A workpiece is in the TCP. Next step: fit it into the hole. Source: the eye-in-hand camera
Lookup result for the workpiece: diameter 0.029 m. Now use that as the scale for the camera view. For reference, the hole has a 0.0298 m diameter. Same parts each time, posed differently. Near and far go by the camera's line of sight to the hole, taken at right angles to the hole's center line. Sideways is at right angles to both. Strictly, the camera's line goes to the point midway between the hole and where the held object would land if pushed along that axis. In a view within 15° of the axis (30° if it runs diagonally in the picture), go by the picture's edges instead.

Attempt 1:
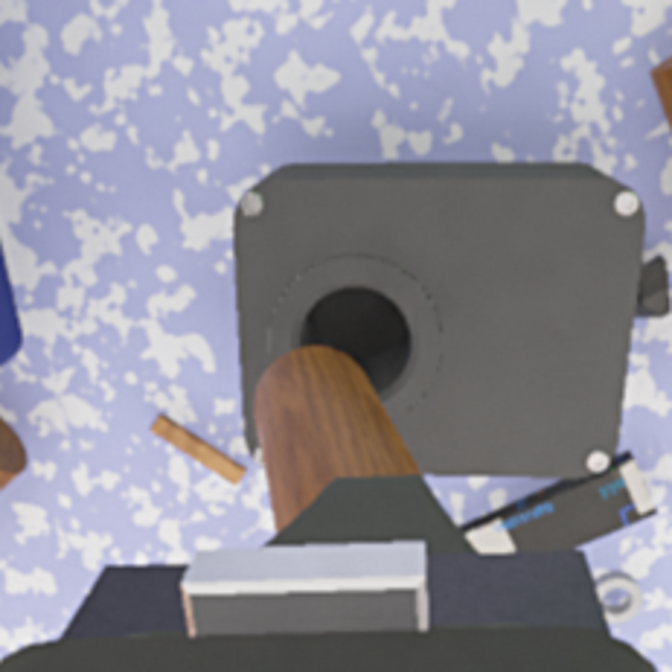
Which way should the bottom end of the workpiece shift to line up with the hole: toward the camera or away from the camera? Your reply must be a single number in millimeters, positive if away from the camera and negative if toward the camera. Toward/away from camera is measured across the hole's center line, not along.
-10.0
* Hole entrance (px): (354, 345)
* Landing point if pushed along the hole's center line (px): (322, 375)

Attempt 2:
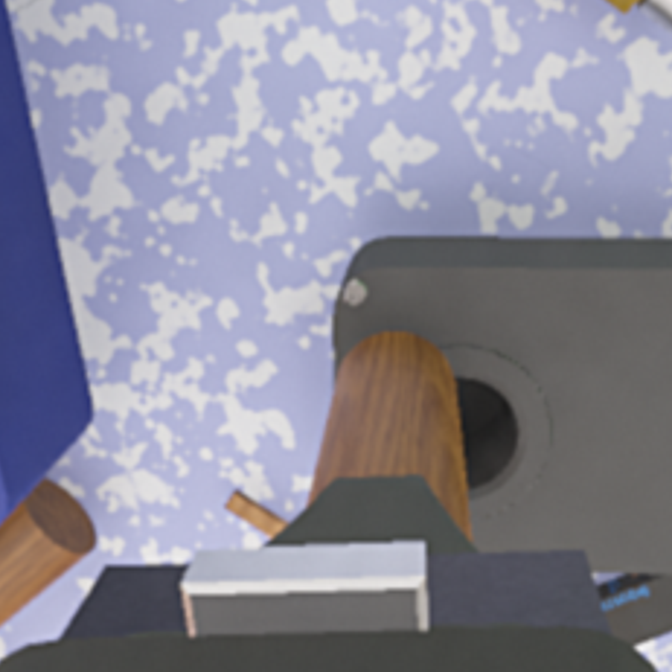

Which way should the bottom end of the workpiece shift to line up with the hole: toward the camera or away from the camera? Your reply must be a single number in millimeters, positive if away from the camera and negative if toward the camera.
12.6
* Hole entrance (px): (458, 438)
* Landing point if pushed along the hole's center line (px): (395, 389)

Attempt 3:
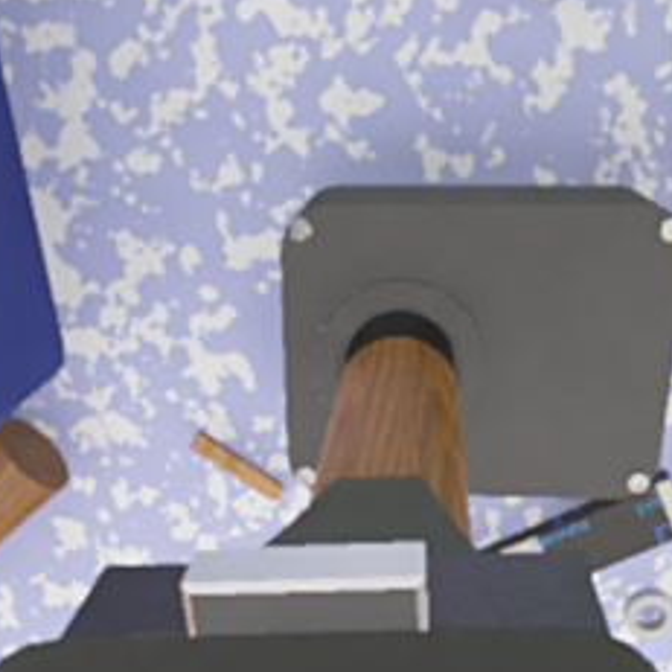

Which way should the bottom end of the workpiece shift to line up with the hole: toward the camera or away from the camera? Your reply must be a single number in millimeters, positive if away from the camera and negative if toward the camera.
0.0
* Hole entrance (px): (399, 368)
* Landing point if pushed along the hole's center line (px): (400, 368)

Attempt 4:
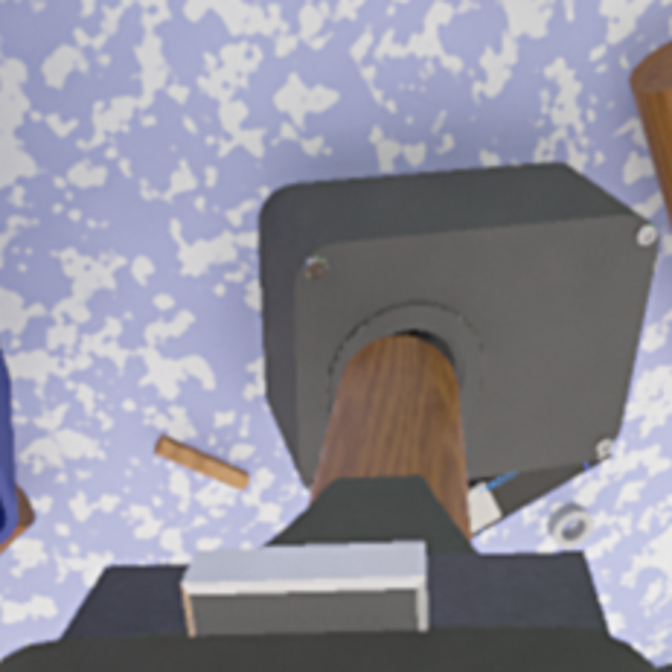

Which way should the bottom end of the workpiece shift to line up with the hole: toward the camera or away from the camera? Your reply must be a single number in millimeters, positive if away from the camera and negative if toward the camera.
19.4
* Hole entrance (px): (407, 382)
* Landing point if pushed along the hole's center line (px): (362, 339)

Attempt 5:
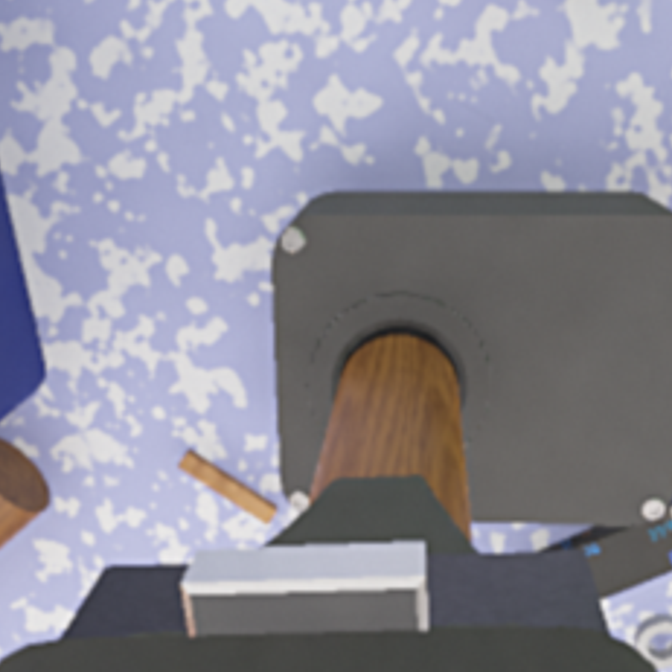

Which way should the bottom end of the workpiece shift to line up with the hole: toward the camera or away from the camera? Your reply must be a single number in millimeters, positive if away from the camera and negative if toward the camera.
0.0
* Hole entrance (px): (398, 387)
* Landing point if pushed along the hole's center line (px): (398, 387)

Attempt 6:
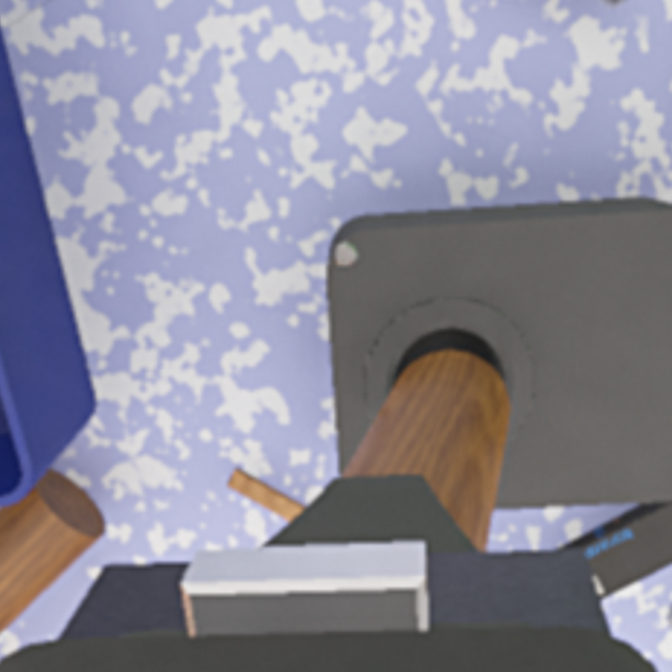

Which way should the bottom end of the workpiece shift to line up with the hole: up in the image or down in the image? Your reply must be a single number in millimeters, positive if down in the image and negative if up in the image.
0.1
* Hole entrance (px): (449, 385)
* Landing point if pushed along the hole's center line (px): (440, 385)

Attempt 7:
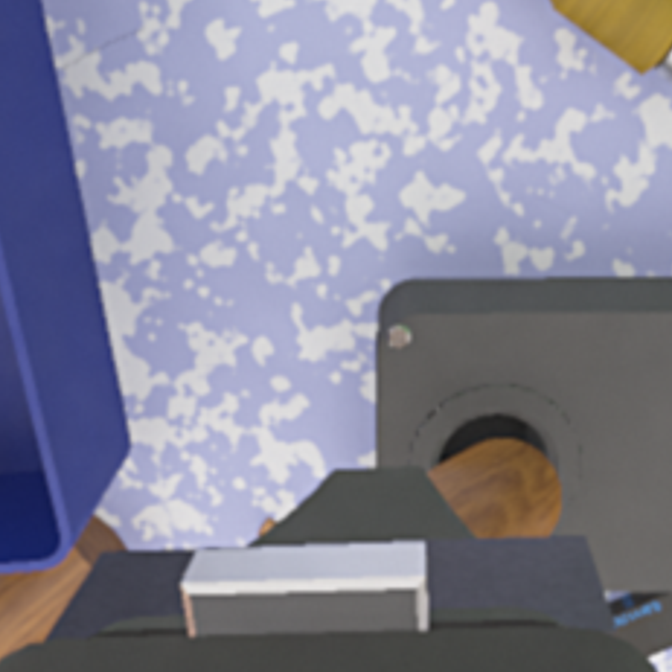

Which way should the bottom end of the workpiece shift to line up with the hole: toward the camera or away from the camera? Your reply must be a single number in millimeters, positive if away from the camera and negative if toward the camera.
0.1
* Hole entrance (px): (494, 470)
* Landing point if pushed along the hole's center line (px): (494, 470)

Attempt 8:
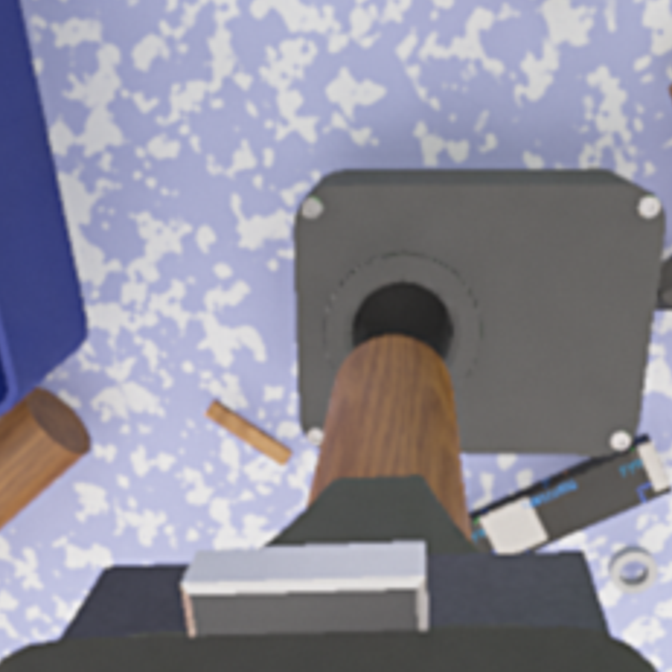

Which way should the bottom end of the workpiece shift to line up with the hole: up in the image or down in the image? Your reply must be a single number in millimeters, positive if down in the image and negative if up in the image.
-1.5
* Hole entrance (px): (402, 335)
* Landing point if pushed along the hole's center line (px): (396, 340)
